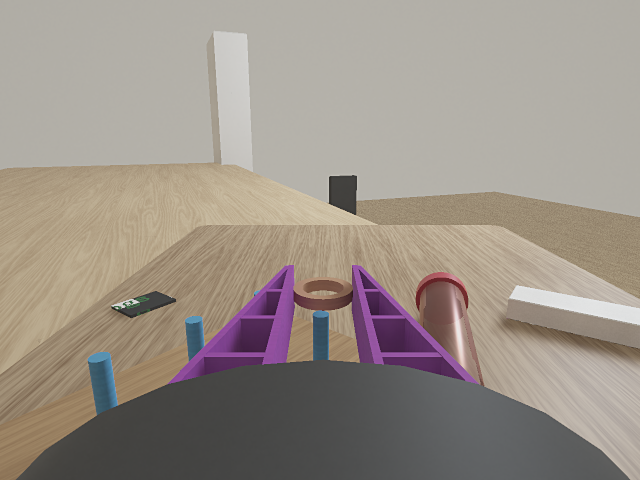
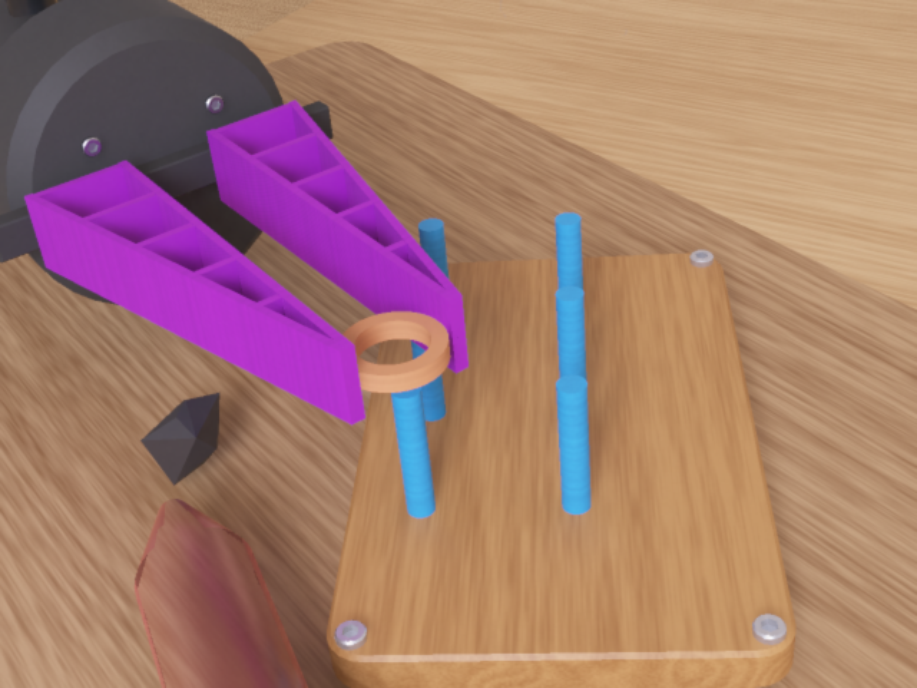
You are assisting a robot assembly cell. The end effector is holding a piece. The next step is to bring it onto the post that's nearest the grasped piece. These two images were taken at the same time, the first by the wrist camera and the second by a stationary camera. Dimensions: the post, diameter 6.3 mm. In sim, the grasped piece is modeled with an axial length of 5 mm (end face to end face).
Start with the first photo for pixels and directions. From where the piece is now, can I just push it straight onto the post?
Yes. It's lined up and straight, so slide it straight on.

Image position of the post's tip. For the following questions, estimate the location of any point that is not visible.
(320, 314)

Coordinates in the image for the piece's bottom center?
(323, 298)

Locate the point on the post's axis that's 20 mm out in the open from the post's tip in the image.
(320, 264)

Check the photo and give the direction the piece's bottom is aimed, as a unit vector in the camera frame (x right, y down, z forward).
[0.00, 0.97, 0.25]

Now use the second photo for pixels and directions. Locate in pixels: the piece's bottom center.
(395, 360)

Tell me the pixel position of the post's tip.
(405, 389)

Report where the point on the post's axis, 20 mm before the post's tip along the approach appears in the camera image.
(395, 308)

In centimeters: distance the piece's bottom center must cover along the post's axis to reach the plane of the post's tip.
0.7 cm

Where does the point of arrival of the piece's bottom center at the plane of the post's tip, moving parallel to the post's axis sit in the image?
(399, 388)

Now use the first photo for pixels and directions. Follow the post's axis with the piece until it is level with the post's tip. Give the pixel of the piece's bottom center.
(323, 315)

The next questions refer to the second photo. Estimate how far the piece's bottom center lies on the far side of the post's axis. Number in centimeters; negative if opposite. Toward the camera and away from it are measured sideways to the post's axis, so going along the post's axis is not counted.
0.1

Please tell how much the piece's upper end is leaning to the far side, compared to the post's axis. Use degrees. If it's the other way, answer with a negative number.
0

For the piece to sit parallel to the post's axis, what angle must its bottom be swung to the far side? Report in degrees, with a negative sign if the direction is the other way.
0
